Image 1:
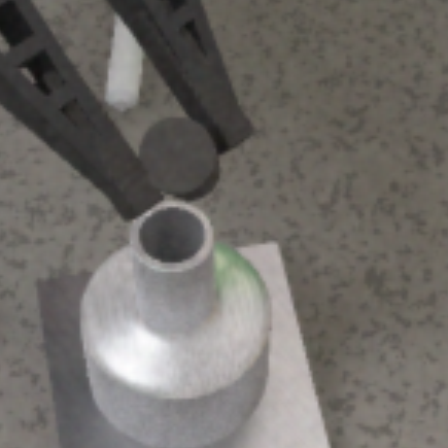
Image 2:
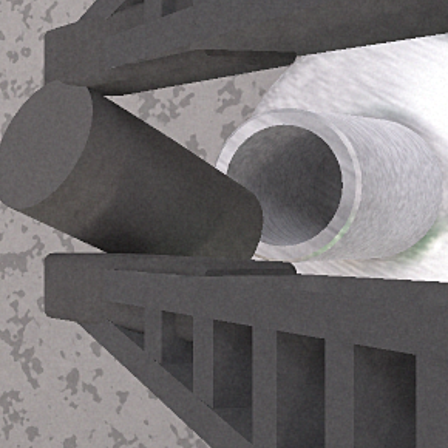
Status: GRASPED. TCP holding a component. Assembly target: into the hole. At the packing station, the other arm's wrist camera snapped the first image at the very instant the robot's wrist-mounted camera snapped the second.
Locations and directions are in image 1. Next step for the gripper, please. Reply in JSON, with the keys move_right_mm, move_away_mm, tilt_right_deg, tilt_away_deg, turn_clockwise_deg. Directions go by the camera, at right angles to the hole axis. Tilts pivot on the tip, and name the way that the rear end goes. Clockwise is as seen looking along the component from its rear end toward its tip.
{"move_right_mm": -3.7, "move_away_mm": -3.7, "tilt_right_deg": 6, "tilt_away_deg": 29, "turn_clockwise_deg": 0}
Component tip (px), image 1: (190, 170)
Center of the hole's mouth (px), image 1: (172, 235)
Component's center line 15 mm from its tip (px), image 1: (181, 160)
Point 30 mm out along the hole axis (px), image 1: (167, 137)
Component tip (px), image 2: (217, 238)
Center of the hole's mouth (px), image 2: (282, 185)
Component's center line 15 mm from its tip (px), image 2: (100, 175)
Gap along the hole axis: 15.0 mm
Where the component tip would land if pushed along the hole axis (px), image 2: (286, 236)
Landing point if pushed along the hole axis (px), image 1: (191, 217)
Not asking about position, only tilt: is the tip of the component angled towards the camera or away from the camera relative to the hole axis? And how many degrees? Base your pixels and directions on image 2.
20 deg towards
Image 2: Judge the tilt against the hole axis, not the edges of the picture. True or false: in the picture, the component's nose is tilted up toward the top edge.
False
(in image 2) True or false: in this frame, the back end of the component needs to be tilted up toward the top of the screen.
False
